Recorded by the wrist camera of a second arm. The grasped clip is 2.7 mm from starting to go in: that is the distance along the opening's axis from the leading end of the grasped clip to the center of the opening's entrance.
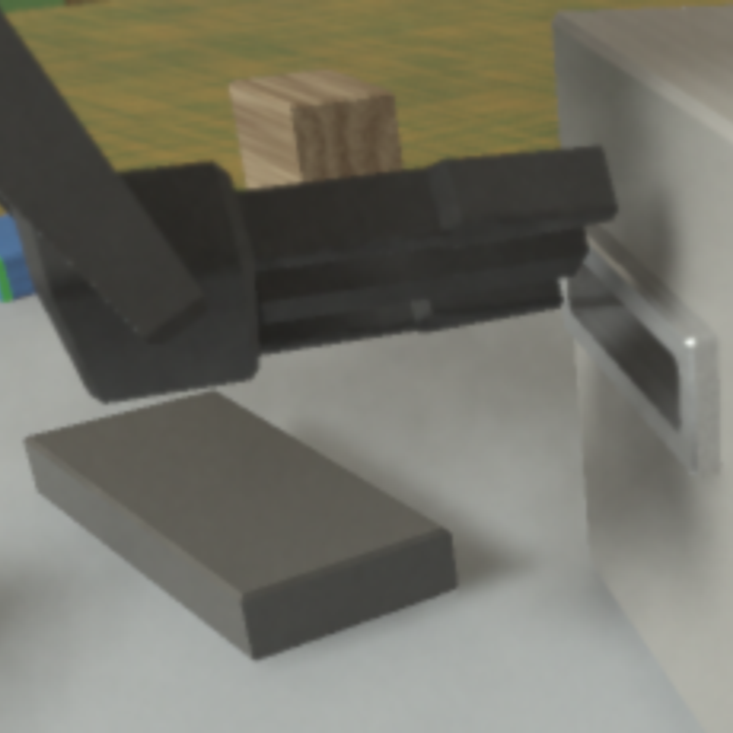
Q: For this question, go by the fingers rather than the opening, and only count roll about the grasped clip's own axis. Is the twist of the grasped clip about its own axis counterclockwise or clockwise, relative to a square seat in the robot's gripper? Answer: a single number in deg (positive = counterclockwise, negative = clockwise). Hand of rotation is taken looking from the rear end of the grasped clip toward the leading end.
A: 16

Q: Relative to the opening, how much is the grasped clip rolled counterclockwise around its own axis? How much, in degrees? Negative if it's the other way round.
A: 33

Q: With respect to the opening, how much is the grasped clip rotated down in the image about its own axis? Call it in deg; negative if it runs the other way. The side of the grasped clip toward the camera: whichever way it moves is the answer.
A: -33

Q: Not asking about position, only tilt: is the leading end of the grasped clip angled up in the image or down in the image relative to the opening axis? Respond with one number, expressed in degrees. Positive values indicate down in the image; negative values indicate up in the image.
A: -3

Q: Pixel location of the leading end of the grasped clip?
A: (578, 234)

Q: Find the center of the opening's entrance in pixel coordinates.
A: (618, 333)

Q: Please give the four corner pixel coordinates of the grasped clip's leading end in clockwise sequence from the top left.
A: (602, 142), (618, 210), (559, 310), (545, 254)

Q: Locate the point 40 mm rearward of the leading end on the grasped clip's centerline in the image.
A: (88, 304)

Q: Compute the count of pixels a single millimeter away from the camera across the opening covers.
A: 3.0

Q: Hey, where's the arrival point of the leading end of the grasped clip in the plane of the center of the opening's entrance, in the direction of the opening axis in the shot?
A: (608, 232)
